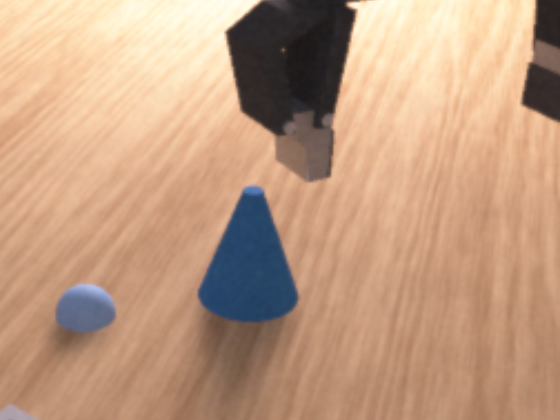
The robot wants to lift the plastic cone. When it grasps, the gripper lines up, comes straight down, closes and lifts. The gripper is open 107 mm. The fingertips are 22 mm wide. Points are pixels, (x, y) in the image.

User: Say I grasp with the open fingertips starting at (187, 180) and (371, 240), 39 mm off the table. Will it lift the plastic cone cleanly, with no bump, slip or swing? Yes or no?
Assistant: No
